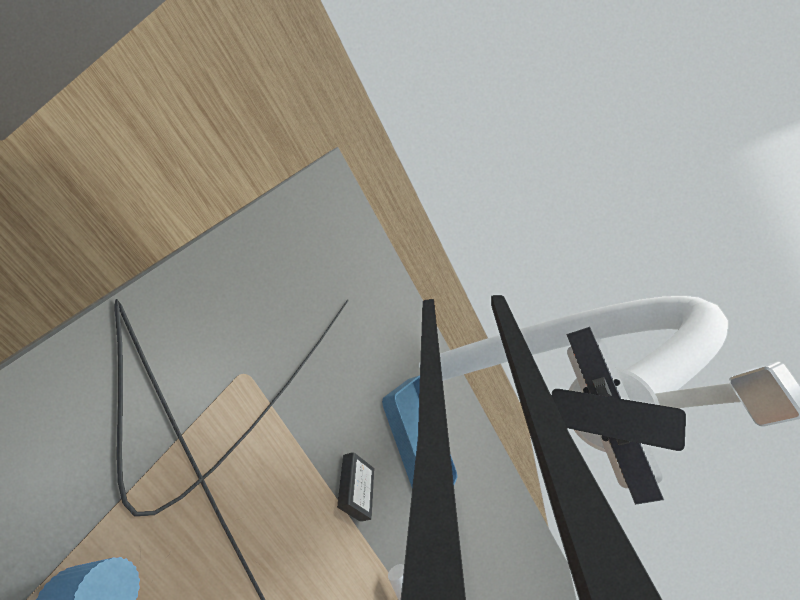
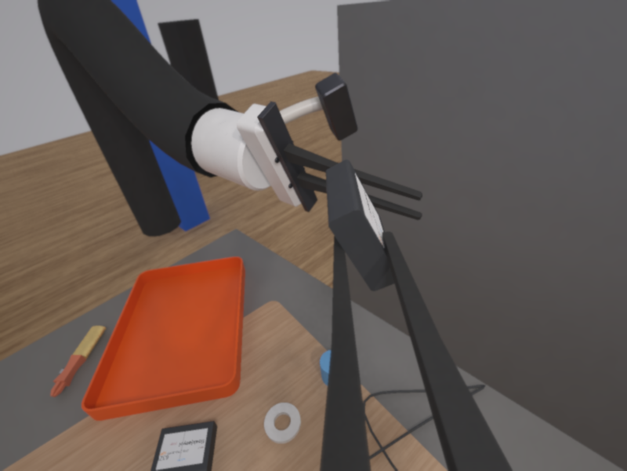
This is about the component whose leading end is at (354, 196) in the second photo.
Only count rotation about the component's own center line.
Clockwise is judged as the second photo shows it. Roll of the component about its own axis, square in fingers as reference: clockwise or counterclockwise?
counterclockwise
